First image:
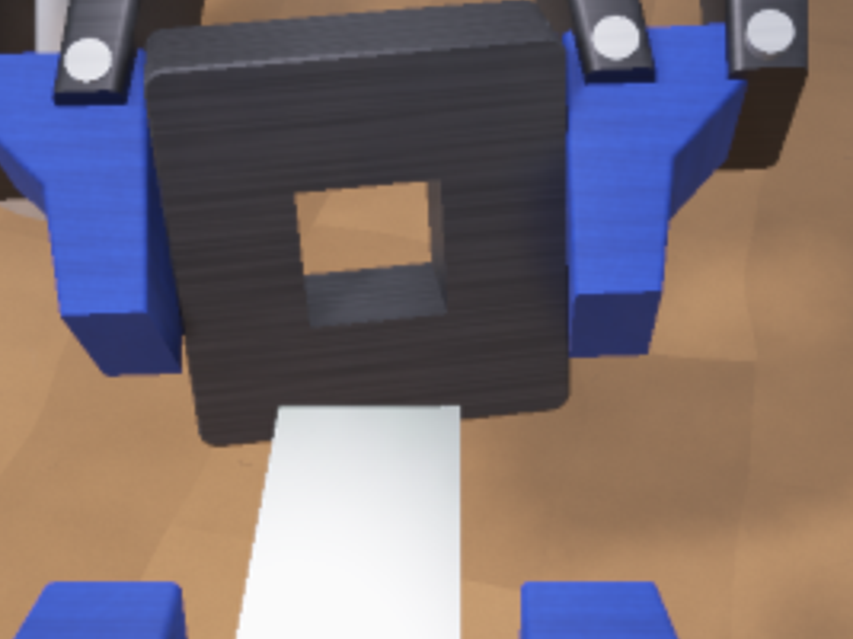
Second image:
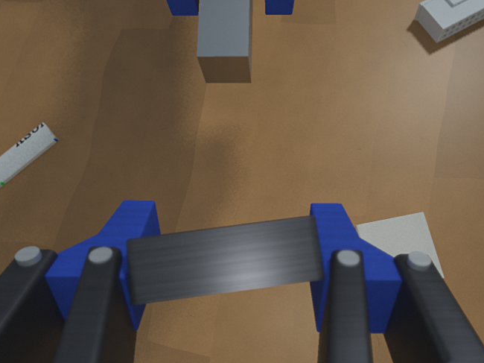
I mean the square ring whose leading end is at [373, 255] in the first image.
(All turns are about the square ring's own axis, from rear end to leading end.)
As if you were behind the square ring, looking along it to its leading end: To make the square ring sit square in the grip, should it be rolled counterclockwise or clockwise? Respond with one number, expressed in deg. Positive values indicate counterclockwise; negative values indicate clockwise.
0
